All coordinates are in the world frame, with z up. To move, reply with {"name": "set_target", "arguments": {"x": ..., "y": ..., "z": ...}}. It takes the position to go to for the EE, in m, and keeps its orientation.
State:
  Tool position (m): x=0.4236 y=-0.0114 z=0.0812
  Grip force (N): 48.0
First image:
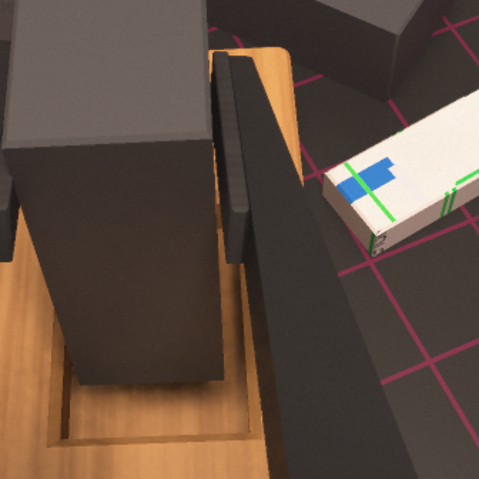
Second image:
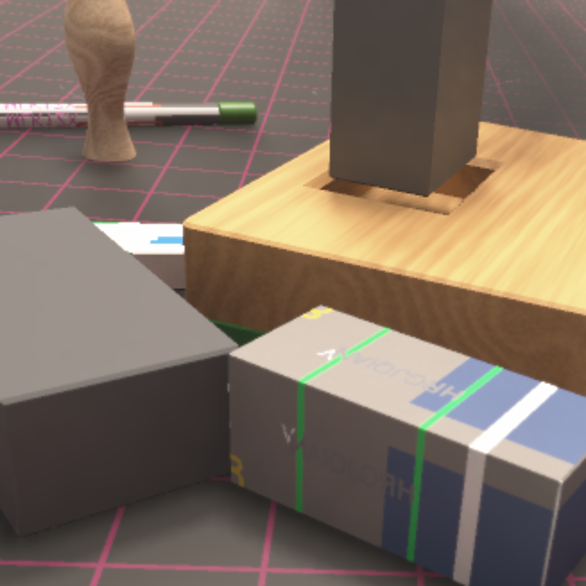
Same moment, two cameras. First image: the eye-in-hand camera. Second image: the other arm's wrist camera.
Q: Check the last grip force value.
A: 48.0 N
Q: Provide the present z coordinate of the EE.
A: 0.0812 m
